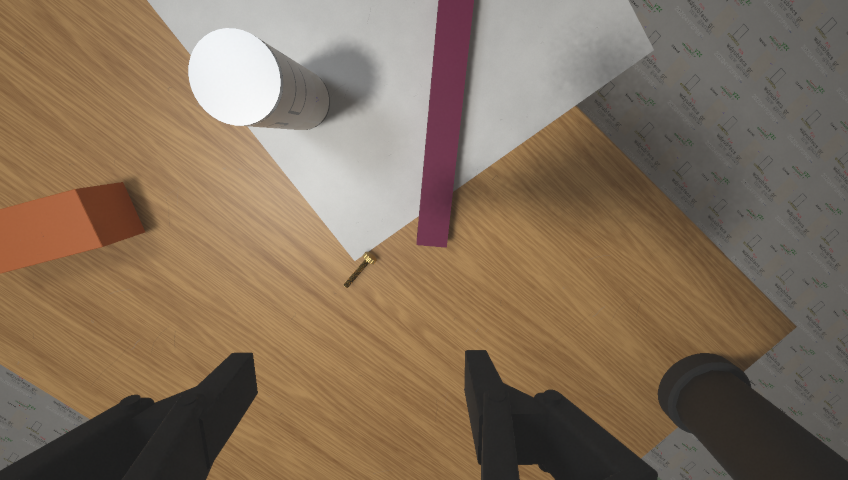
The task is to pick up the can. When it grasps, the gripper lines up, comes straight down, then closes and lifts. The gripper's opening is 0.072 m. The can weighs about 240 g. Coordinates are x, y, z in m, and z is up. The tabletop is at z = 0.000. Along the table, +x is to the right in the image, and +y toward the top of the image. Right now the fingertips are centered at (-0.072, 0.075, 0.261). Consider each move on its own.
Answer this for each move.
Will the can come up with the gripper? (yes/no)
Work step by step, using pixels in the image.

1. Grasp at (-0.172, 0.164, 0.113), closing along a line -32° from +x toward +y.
Open fingertips: (181, 89) and (283, 150)
Their height above the table: 0.113 m
Way in: clear.
The fingers overlap it by 0.021 m from their tips.
They meet a corner or a slope.
That's too steep for friction to hold.
Answer: no

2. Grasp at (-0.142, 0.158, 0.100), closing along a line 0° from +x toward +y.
Open fingertips: (233, 132) and (339, 131)
Their height above the table: 0.100 m
Way in: clear.
The fingers overlap it by 0.034 m from their tips.
They only catch its edge, so the first finger pushes it aside.
Answer: no

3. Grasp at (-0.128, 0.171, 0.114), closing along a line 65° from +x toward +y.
Open fingertips: (280, 160) and (320, 54)
Their height above the table: 0.114 m
Way in: clear.
The fingers overlap it by 0.020 m from their tips.
They meet a corner or a slope.
That's too steep for friction to hold.
Answer: no

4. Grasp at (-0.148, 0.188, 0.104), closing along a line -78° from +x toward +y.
Open fingertips: (255, 23) and (287, 139)
Their height above the table: 0.104 m
Way in: clear.
The fingers overlap it by 0.030 m from their tips.
Width at the pads: 0.052 m
Once gripped, the pads press on it about 5° from head-on.
Weight: about 240 g
Center of mass: (275, 91), 0.011 m horizontally from the middle of where it's gripped
The pads can hold that.
Answer: yes

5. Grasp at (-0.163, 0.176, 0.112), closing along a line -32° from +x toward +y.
Open fingertips: (193, 69) and (295, 132)
Their height above the table: 0.112 m
Way in: clear.
The fingers overlap it by 0.022 m from their tips.
Width at the pads: 0.051 m
Once gripped, the pads press on it about 10° from head-on.
Weight: about 240 g
Center of mass: (275, 91), 0.012 m horizontally from the middle of where it's gripped
The pads can hold that.
Answer: yes
